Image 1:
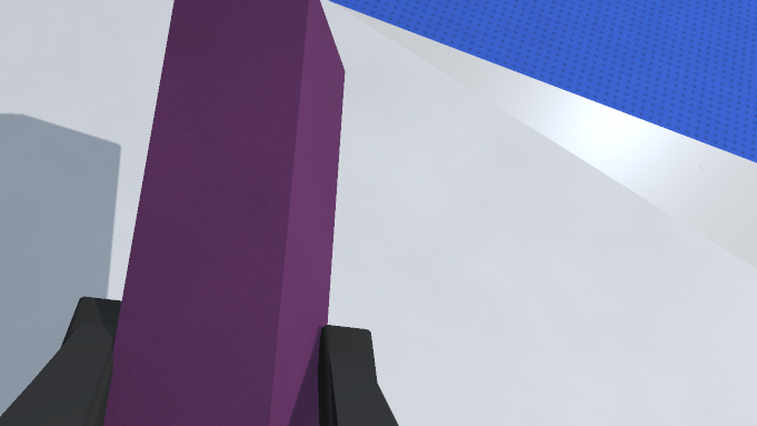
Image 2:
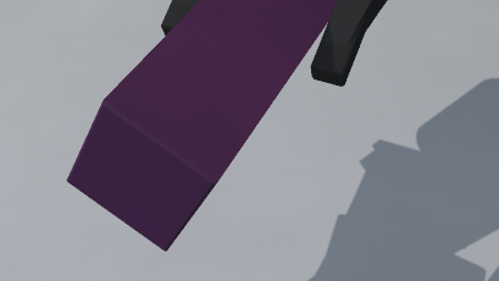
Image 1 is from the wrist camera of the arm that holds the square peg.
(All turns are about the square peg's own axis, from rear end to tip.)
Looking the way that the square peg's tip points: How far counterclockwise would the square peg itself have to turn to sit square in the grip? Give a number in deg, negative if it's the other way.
-23.6
